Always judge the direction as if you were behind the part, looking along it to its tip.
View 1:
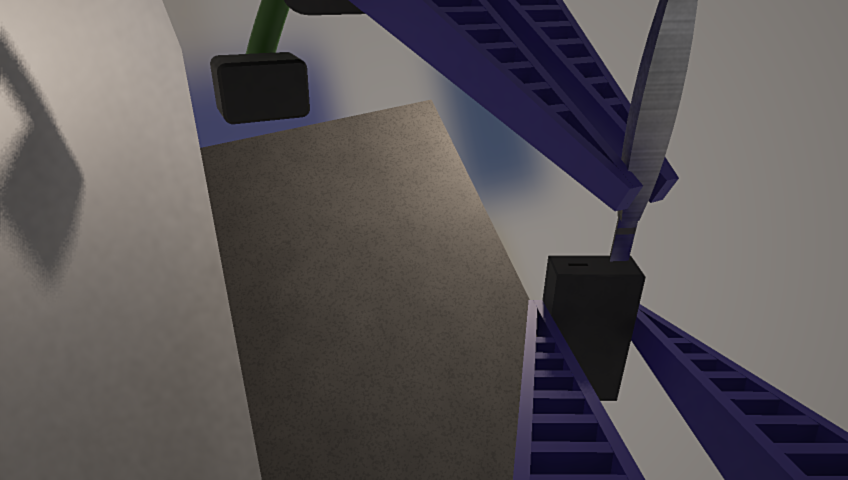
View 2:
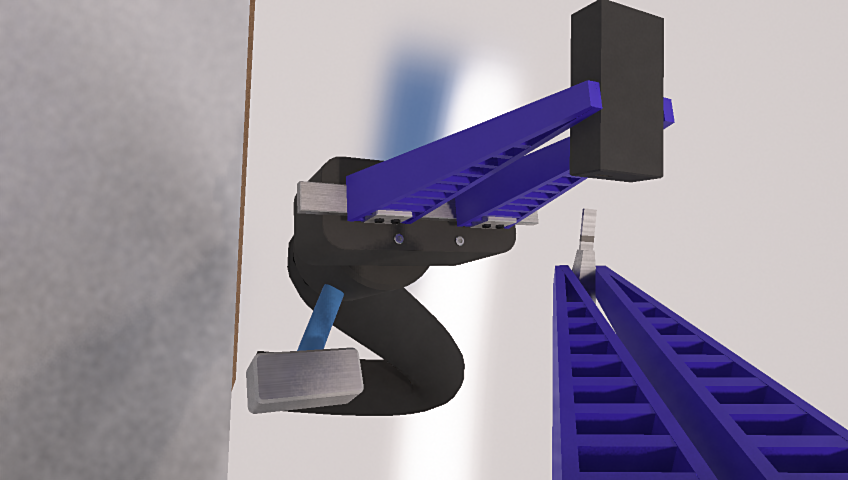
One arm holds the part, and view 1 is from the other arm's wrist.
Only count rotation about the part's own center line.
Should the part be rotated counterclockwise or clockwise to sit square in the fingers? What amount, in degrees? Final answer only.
counterclockwise, 25°
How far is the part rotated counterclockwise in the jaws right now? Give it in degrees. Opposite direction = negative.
-25
